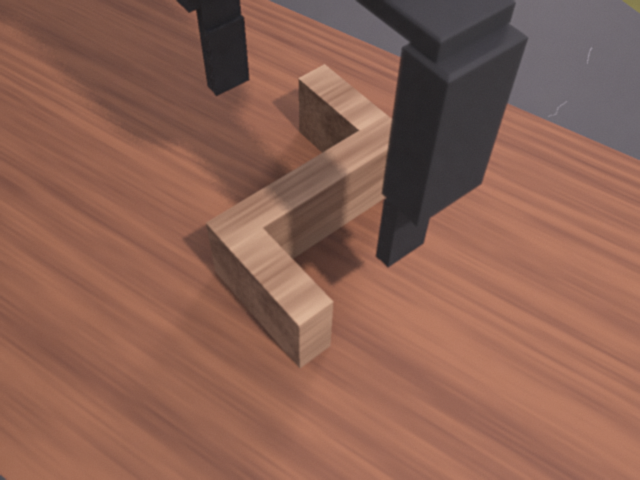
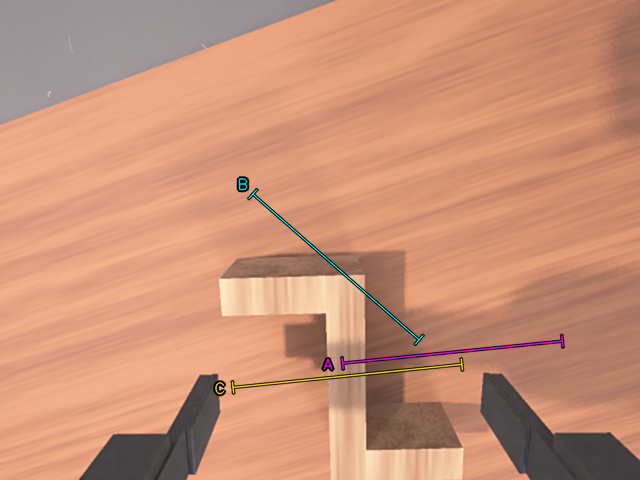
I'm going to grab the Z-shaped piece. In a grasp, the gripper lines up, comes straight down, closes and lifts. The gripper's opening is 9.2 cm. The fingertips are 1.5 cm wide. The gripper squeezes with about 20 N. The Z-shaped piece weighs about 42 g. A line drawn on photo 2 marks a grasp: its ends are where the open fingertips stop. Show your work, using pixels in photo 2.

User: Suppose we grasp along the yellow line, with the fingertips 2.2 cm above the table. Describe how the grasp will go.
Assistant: Open fingertips: (233, 387) and (461, 364)
Way in: clear.
The fingers overlap it by 0.9 cm from their tips.
Width at the pads: 1.4 cm
Once gripped, the pads press on it head-on.
Weight: about 42 g
Center of mass: (344, 364), 0.1 cm horizontally from the middle of where it's gripped
The pads can hold that.
Answer: It's held firmly, and lifts cleanly.
